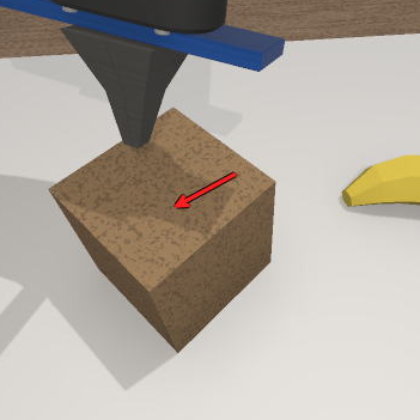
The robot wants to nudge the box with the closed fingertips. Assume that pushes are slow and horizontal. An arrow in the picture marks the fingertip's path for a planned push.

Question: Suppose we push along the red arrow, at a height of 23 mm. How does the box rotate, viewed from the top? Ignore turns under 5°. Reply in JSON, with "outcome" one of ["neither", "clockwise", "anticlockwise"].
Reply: {"outcome": "anticlockwise"}
